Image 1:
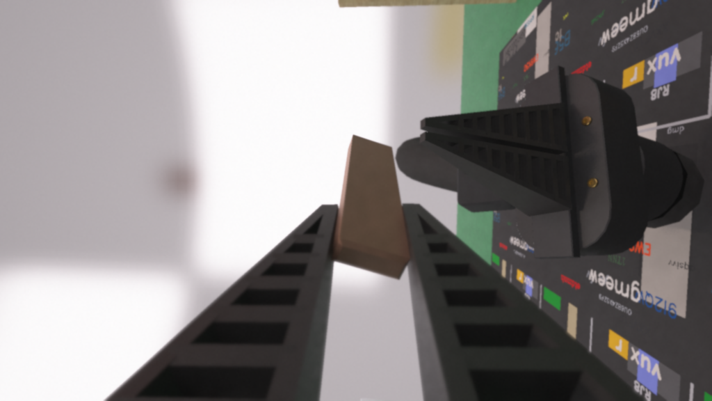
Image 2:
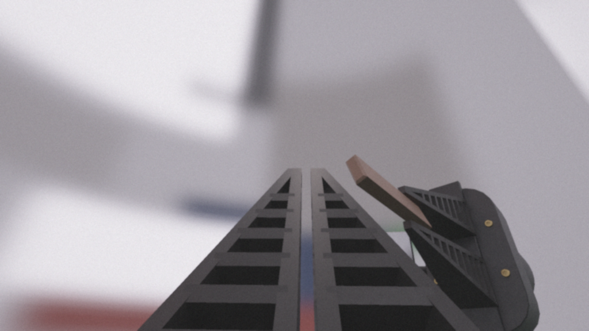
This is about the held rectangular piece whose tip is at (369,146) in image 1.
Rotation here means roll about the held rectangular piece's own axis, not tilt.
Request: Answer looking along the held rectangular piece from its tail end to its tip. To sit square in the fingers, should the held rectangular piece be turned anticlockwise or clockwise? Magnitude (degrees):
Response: 20° anticlockwise
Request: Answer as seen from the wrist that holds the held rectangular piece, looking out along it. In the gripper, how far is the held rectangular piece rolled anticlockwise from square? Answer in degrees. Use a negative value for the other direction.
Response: -20
